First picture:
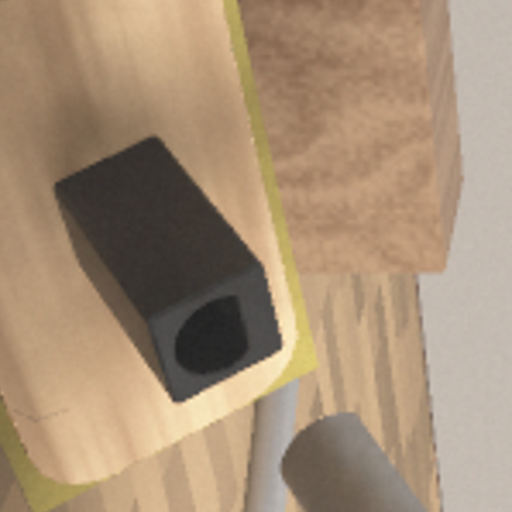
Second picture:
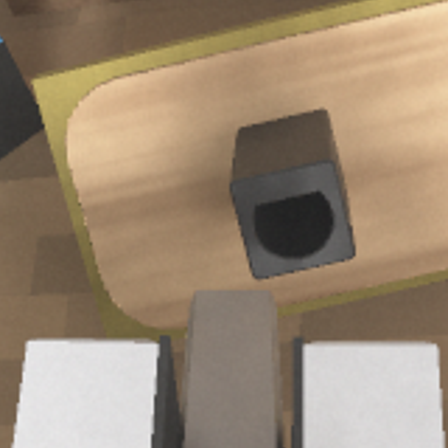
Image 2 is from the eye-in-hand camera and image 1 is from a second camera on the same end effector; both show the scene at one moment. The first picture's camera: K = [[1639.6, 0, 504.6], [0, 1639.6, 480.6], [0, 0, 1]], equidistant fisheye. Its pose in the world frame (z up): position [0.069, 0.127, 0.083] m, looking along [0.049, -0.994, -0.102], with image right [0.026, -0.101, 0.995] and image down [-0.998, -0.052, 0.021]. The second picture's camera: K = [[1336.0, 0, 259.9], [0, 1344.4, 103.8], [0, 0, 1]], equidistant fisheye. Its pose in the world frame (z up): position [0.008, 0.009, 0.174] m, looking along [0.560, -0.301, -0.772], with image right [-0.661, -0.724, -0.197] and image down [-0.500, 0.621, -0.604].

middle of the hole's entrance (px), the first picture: (218, 336)
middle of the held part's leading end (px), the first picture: (323, 448)
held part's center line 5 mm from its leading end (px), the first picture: (349, 485)
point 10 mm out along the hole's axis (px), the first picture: (262, 395)
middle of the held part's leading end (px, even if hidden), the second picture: (232, 311)
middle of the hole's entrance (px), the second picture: (293, 221)
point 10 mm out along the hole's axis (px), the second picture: (293, 248)
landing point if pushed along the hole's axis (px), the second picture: (240, 234)
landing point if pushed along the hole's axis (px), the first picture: (203, 291)
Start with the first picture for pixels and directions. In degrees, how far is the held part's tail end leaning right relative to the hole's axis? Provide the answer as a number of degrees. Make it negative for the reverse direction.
-2
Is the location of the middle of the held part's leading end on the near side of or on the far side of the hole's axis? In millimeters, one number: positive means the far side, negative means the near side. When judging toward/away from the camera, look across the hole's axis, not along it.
-6.6
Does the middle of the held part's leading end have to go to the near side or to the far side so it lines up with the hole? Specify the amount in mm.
6.6 mm to the far side
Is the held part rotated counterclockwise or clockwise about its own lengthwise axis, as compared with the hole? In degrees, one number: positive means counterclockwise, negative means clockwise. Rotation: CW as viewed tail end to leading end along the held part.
-14
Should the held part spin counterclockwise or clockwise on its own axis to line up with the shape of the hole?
counterclockwise
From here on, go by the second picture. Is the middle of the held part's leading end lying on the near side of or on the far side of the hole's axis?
far side
